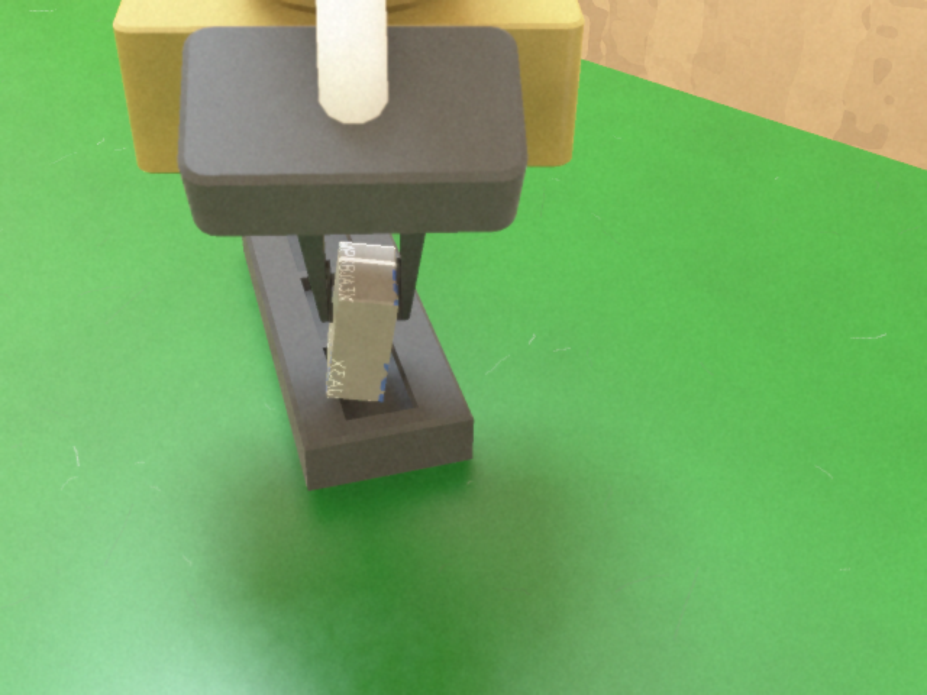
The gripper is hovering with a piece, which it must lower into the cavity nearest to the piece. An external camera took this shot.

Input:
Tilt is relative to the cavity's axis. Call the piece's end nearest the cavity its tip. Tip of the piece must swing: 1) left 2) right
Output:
2

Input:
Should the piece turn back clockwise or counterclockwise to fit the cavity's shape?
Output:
counterclockwise

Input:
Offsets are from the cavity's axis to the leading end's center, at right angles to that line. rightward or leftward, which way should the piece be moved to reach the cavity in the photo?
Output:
rightward

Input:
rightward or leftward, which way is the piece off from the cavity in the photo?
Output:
leftward
